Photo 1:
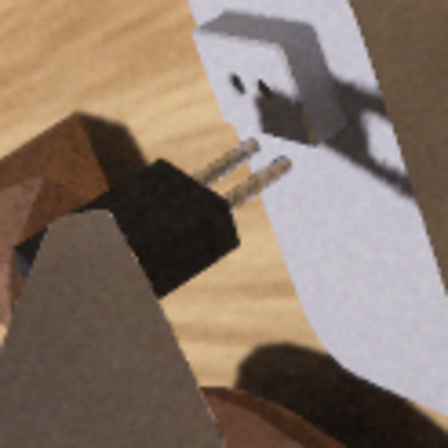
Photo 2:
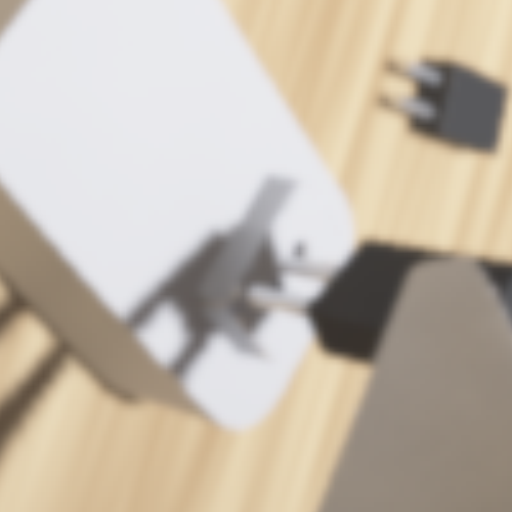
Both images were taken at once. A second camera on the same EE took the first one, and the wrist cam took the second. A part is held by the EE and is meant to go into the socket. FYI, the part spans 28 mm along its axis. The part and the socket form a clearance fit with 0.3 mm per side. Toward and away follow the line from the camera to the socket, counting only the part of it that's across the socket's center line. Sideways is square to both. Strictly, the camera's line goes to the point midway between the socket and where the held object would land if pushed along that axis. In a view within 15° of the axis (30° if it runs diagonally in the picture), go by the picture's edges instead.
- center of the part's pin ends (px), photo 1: [270, 153]
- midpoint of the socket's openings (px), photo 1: [249, 88]
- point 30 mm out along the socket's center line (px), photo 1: [3, 226]
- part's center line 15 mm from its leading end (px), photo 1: [153, 231]
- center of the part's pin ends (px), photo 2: [268, 279]
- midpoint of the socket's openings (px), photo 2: [290, 272]
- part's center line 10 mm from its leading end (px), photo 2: [348, 296]
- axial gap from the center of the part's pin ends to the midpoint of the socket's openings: 2.5 mm
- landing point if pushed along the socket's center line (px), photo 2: [248, 274]
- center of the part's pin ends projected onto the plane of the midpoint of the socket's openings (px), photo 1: [289, 141]

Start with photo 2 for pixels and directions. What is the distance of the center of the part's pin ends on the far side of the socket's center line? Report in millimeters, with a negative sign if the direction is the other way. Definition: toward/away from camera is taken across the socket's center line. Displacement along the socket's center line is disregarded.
-7.0

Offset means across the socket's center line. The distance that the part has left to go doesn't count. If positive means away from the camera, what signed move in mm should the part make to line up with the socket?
+7.0 mm

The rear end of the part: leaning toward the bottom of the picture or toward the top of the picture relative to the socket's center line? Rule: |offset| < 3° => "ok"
ok

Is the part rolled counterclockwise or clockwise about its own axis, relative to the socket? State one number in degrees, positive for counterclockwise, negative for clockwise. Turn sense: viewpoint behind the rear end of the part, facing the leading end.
-15

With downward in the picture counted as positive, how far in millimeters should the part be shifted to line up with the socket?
-1.3 mm

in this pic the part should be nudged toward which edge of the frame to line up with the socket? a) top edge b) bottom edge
a
